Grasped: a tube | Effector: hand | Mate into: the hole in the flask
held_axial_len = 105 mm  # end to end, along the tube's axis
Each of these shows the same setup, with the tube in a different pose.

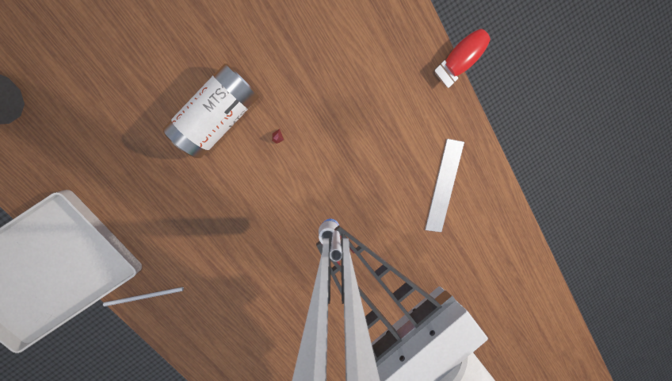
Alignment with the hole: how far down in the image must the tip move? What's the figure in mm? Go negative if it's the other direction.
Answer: +3
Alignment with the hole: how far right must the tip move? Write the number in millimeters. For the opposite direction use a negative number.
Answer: -7
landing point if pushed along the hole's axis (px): [335, 233]

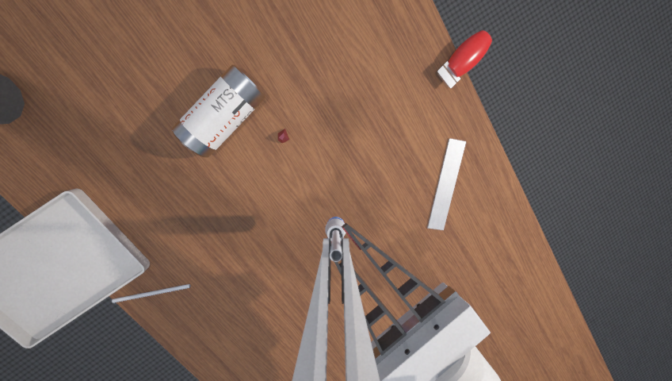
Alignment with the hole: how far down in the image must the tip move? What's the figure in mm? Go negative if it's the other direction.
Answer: +1
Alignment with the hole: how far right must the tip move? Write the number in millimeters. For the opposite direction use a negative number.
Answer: 0
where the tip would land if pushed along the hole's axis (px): [335, 232]

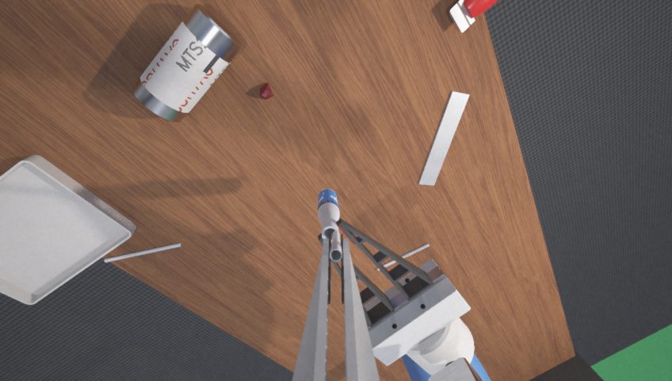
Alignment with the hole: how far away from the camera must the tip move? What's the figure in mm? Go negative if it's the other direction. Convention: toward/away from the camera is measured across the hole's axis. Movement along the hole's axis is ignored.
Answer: 0
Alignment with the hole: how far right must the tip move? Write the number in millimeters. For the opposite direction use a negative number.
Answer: -5
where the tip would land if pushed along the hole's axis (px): [335, 233]

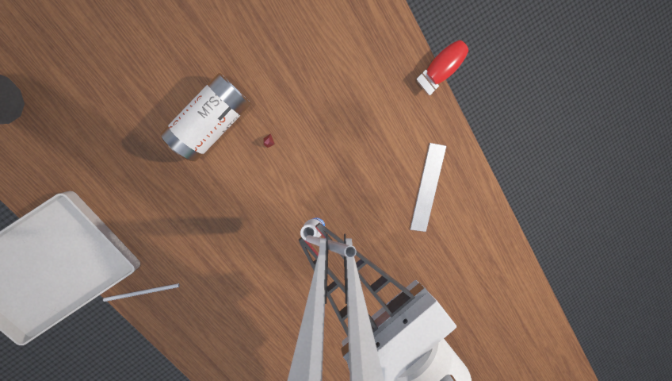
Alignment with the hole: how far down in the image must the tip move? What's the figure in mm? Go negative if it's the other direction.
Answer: -2
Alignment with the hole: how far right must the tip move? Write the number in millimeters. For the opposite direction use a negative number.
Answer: -3
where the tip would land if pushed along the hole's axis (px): [312, 235]

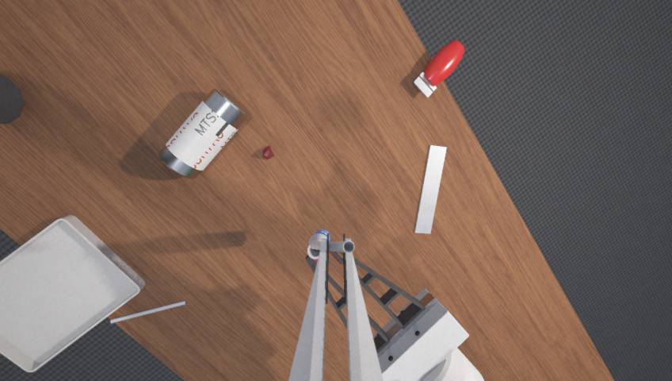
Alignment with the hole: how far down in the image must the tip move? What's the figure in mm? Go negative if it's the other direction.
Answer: +8
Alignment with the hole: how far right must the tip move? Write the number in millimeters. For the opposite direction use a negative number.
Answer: 0
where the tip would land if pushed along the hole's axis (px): [315, 241]

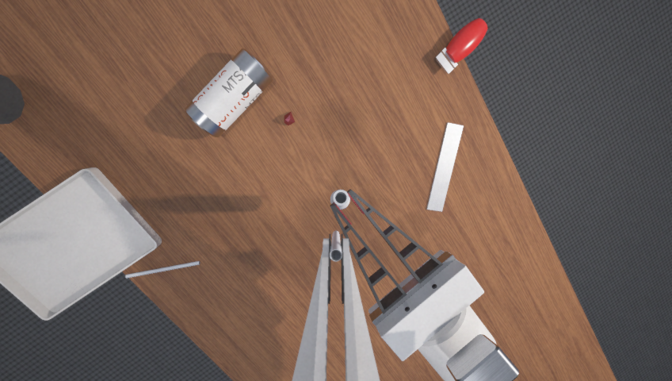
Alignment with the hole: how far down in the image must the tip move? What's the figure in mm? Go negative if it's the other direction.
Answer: -30
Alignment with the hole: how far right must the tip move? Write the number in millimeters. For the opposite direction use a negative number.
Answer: +5
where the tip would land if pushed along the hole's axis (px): [335, 231]
